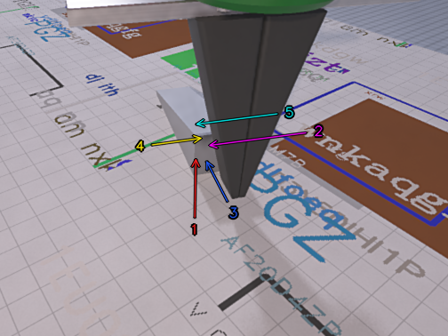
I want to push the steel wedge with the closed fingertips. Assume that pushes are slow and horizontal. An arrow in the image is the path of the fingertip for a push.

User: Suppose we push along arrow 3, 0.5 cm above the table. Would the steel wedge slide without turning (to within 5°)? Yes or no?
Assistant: Yes
